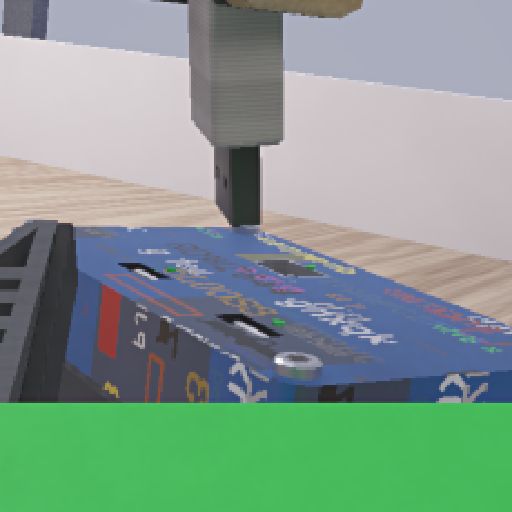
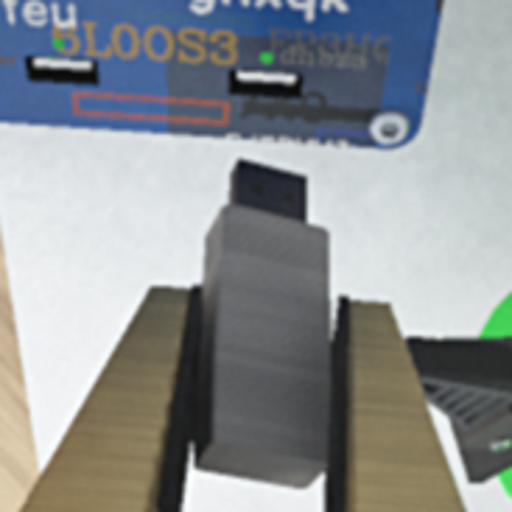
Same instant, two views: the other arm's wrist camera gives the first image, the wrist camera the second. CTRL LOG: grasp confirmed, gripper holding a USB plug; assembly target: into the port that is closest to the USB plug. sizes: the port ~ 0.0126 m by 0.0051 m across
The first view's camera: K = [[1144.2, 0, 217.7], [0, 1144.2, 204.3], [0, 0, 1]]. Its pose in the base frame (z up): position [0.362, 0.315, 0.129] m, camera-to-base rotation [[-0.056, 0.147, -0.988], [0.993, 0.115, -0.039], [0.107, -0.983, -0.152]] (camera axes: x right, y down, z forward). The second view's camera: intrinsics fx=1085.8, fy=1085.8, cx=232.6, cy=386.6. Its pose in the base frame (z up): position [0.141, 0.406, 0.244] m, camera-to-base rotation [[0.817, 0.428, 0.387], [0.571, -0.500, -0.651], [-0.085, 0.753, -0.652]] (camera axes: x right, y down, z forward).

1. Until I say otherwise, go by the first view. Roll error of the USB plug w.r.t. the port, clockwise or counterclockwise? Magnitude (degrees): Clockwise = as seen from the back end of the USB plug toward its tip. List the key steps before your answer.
Across its tip, its midline runs from (222, 215) to (253, 213)
Matched to the port, that would run from (224, 217) to (251, 211)
So it's rolled about 19° clockwise
=> clockwise, 19°

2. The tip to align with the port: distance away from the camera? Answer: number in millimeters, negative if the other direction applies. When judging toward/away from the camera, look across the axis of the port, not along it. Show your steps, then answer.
The first view: tip at (237, 214), port at (248, 325)
The second view: tip at (268, 174), port at (265, 84)
Let g be the gap along the axis, d the offset away from the first view's camera, and s the offset to the right in the first view
s ≈ -3.4 mm
In the first view it looks 15.6 mm out along the axis: 0.97 g + 0.25 d = 15.6
In the second view it looks 2.1 mm across the axis (right is positive): -0.87 d + 0.5 s = 2.1
Solving: g = 17.2 mm, d = -4.4 mm
=> 4.4

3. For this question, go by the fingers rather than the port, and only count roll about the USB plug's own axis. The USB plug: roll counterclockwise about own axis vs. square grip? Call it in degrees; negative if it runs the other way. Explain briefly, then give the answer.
Across its tip, its midline runs from (222, 215) to (253, 213)
Square in the fingers, that would run from (224, 217) to (251, 211)
So it's rolled about 19° clockwise
=> -19

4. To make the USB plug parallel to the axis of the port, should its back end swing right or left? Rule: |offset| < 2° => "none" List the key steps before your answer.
Tip at (237, 214)
20 mm back along its center line: (234, 77)
If it were straight, that would be at (253, 75)
The difference has a component of 18.0 px left
At about 7.12 px/mm, that's 18.0 / 7.12 = 2.5 mm
Its back end leans asin(2.5 / 20) = 7° that way, so its tip points right
=> right

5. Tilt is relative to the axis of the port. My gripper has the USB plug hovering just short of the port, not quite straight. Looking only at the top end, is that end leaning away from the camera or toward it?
Toward the camera.

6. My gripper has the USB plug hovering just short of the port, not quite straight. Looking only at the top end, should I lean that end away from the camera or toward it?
Away from the camera.
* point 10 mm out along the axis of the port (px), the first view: (256, 260)
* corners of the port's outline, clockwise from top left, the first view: (212, 314), (240, 313), (285, 336), (256, 338)
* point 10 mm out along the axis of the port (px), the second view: (261, 119)
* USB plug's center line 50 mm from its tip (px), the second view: (261, 449)
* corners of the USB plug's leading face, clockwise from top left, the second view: (238, 156), (308, 174), (297, 191), (229, 173)
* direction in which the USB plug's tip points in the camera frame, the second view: [0.04, -0.86, 0.50]
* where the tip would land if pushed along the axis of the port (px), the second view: (274, 111)
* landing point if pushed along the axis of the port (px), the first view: (224, 330)
